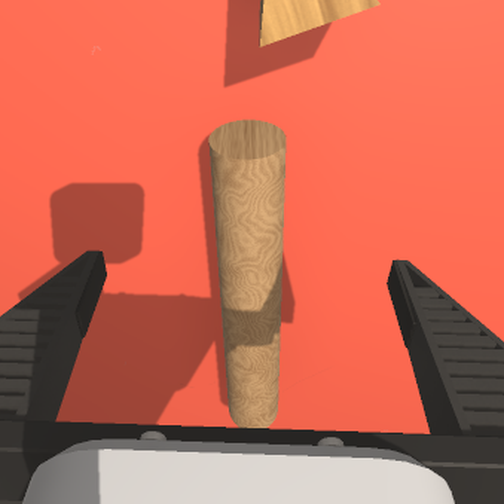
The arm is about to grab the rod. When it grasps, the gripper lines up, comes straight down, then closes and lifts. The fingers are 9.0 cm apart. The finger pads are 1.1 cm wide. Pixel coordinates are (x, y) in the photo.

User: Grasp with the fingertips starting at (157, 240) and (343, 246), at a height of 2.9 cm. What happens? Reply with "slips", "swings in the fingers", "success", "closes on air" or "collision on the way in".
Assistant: slips
